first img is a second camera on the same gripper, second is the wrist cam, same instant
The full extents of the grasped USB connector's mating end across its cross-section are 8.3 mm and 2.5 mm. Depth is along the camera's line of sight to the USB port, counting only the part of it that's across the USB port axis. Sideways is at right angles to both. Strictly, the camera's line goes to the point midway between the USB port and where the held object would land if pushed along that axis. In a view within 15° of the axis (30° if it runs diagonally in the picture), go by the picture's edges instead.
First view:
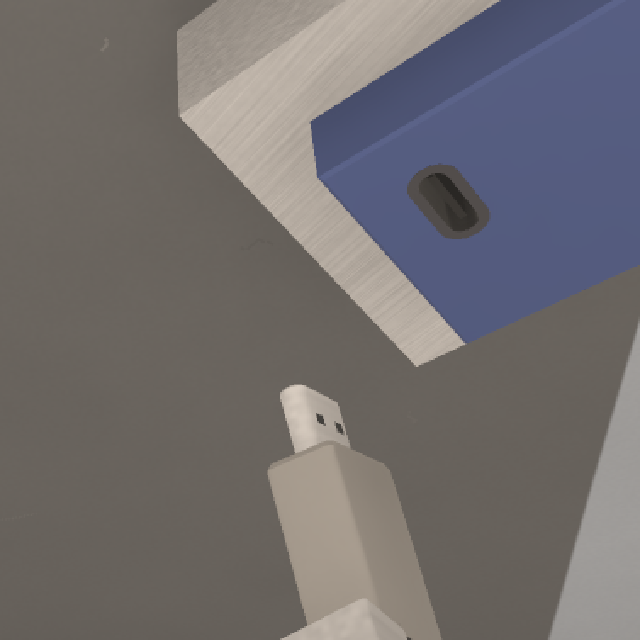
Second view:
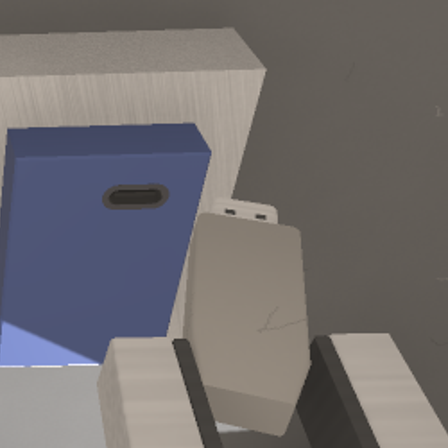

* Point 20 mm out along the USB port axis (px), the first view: [482, 350]
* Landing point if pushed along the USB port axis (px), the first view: [290, 235]
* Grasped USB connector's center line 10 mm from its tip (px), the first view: [336, 495]
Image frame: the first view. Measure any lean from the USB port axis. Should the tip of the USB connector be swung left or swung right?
It should be swung right.
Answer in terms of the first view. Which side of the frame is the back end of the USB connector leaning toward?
Right
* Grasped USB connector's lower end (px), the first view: [308, 397]
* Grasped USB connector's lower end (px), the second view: [243, 208]
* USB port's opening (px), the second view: [135, 196]
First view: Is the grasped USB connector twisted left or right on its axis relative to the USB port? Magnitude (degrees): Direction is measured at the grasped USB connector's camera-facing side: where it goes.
Right, 0.6°
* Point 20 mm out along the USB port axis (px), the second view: [171, 276]
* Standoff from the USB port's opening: 22.3 mm
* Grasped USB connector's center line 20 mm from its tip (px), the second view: [242, 303]
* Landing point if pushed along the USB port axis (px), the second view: [191, 122]
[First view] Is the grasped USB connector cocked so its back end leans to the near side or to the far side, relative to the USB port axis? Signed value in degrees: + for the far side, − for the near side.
18.0
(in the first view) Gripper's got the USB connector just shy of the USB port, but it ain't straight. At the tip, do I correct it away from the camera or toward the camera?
Away
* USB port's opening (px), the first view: [448, 202]
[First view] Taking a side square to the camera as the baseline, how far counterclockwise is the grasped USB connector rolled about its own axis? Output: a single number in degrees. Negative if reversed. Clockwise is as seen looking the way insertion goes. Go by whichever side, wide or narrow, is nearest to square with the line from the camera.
21.9
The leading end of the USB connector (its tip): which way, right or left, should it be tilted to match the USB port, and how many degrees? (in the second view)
Left, 16.3°
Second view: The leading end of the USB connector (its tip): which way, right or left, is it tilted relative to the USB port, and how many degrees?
Right, 16.3°
